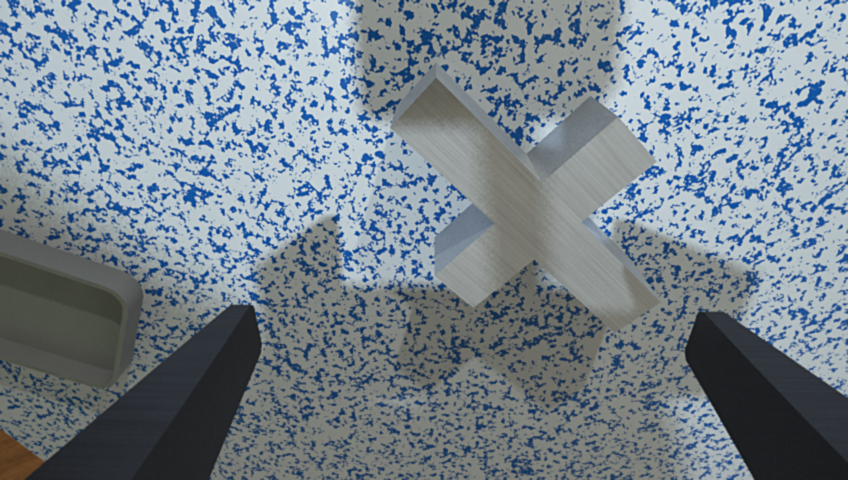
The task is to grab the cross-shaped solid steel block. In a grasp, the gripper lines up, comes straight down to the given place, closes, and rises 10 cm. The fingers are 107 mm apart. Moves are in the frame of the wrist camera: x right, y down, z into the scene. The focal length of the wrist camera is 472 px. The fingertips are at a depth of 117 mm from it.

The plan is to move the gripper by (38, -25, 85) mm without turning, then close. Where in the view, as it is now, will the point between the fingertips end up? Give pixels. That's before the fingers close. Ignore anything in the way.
(541, 232)

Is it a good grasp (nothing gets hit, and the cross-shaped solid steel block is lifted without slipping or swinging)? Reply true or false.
true

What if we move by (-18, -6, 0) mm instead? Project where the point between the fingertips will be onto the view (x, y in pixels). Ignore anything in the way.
(398, 303)

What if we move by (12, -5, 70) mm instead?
(483, 282)

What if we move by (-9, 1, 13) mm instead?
(433, 324)
